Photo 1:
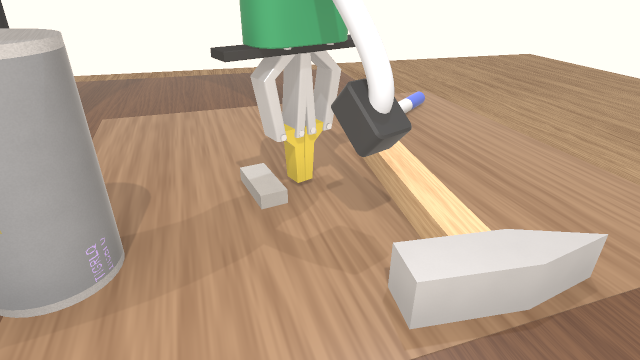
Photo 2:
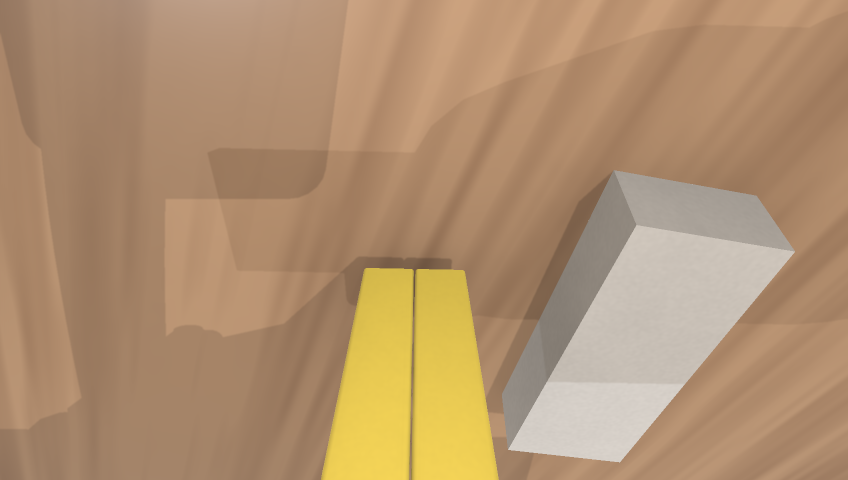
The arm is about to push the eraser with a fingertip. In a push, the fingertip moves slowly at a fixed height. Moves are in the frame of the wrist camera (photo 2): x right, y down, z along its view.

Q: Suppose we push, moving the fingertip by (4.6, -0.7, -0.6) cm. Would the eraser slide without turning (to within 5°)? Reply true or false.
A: false

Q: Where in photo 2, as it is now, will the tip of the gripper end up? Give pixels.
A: (755, 262)

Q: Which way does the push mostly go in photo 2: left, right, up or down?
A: right

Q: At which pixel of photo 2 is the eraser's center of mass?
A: (617, 338)

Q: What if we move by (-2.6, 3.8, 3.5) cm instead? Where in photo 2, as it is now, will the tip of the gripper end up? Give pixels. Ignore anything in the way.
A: (290, 474)

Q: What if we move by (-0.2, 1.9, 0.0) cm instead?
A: (400, 435)

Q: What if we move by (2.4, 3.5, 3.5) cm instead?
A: (533, 458)

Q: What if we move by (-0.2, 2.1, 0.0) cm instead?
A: (400, 455)
